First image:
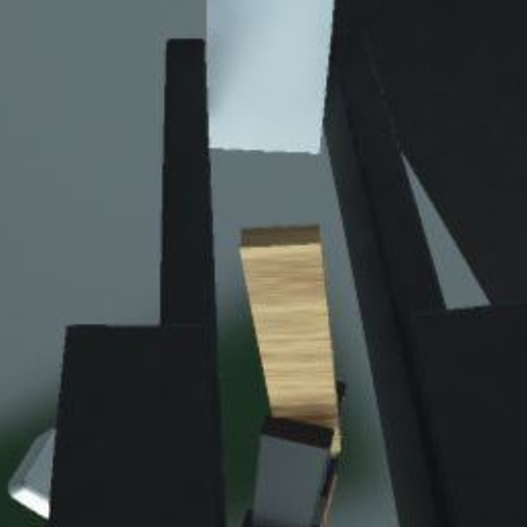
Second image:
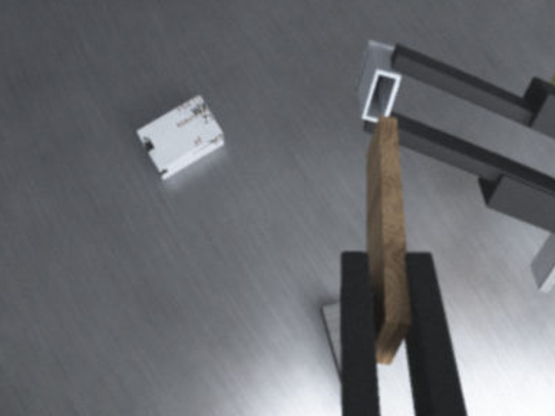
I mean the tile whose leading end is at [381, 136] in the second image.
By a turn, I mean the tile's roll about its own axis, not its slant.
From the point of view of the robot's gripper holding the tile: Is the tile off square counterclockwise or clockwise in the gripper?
clockwise
